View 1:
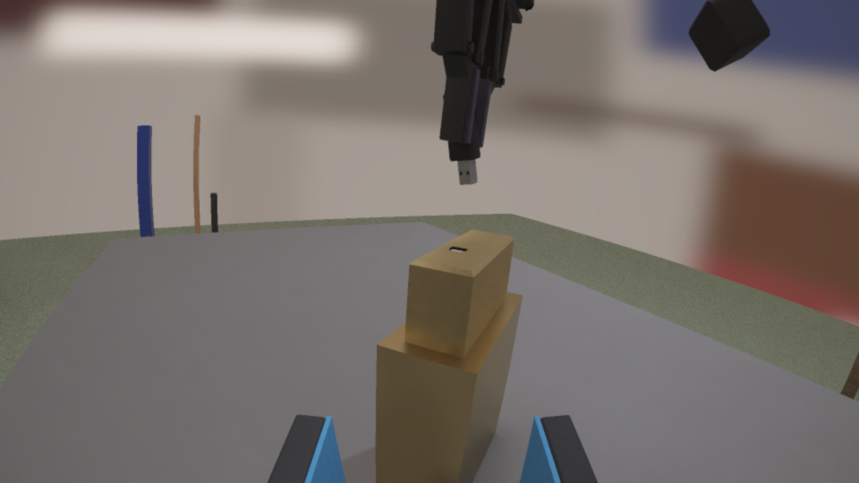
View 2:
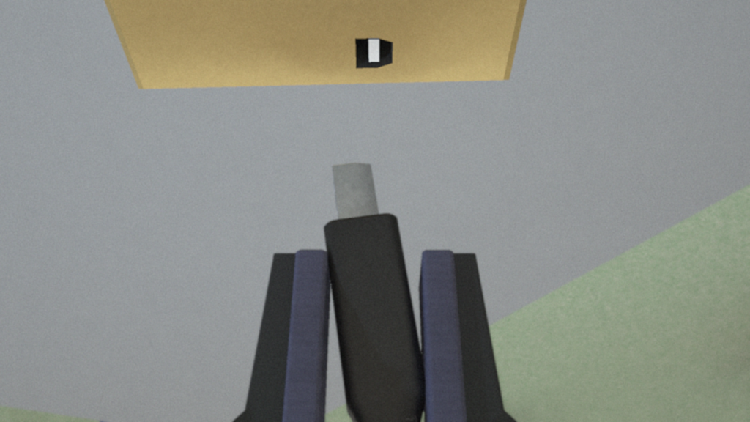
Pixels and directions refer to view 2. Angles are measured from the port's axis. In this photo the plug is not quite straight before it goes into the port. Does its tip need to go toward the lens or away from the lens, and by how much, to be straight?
Away from the lens, 9°
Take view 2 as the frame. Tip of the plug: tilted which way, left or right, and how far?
6° to the left
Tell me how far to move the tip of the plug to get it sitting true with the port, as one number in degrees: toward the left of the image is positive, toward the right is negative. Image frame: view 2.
-6°
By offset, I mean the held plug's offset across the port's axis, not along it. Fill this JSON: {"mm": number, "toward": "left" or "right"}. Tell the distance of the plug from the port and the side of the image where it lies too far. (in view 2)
{"mm": 5.4, "toward": "left"}
